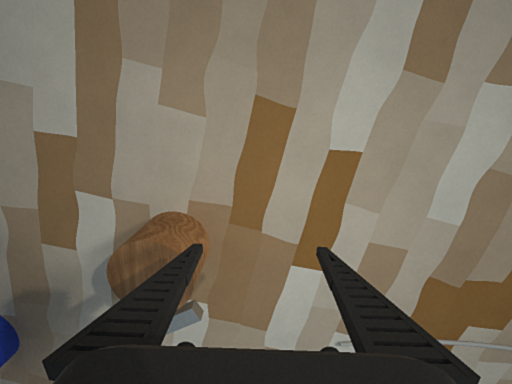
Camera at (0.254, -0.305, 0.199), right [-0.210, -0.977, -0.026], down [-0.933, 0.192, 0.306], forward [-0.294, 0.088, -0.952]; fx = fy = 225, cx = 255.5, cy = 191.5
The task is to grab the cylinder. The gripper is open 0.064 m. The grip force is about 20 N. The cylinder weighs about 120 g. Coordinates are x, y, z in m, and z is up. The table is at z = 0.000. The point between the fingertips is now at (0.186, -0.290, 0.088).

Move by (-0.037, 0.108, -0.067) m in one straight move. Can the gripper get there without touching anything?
No
